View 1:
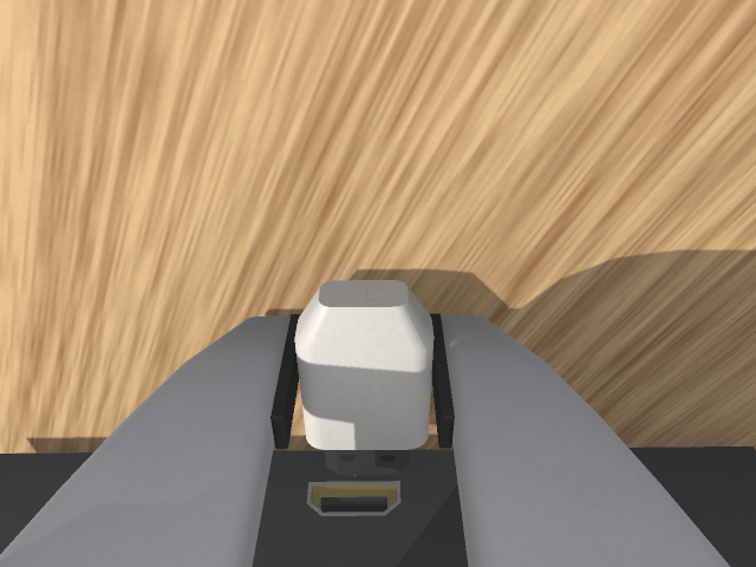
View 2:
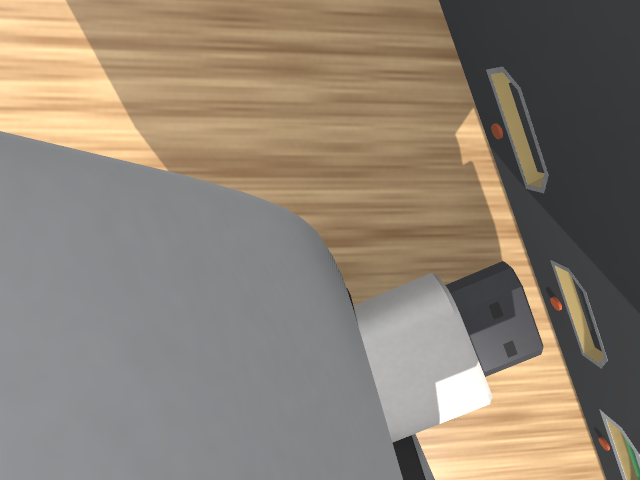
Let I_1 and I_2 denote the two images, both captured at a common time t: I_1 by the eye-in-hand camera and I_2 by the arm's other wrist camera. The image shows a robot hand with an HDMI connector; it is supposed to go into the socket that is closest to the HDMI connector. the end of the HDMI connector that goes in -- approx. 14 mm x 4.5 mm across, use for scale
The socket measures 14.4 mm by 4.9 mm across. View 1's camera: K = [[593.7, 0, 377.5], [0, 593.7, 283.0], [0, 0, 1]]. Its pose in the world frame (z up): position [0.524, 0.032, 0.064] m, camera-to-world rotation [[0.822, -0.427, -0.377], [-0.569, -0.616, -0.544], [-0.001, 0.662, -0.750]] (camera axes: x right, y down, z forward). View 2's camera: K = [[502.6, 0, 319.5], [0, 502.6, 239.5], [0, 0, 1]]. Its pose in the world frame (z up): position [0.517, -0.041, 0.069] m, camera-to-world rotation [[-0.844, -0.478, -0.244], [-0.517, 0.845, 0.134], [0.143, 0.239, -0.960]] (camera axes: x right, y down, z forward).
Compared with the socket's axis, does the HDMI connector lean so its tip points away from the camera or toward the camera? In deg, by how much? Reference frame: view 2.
toward, 5°

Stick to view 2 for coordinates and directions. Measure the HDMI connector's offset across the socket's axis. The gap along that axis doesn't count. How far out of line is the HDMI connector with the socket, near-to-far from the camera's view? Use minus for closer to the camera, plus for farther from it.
+1.1 mm

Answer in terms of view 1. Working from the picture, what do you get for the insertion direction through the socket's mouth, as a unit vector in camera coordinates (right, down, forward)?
[0.02, 0.75, 0.66]

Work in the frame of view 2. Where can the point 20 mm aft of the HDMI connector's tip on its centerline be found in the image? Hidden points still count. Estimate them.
[389, 366]

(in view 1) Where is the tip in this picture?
[368, 464]

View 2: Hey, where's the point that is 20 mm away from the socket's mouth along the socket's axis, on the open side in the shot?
[444, 385]

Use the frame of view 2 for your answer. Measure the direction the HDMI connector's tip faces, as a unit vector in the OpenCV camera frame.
[0.91, -0.40, -0.08]

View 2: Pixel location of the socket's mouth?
[581, 317]

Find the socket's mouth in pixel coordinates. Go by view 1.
[353, 498]

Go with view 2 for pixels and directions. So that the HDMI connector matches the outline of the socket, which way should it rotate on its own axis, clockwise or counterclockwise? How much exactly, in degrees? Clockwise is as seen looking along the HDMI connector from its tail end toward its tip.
0°

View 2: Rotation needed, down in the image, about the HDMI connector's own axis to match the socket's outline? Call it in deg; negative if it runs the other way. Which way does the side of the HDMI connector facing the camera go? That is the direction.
0

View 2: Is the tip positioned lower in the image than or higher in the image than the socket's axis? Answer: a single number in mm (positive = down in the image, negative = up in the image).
-3.9

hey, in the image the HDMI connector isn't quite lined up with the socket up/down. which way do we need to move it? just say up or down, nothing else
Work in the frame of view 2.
down

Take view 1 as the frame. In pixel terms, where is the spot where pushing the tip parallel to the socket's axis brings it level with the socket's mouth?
[369, 481]

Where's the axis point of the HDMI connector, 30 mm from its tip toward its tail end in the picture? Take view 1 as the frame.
[364, 321]

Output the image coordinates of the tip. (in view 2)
[526, 310]

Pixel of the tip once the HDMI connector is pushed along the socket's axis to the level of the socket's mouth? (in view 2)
[561, 293]

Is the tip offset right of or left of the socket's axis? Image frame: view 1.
right

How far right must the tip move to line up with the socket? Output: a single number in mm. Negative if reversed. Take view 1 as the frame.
-2.8
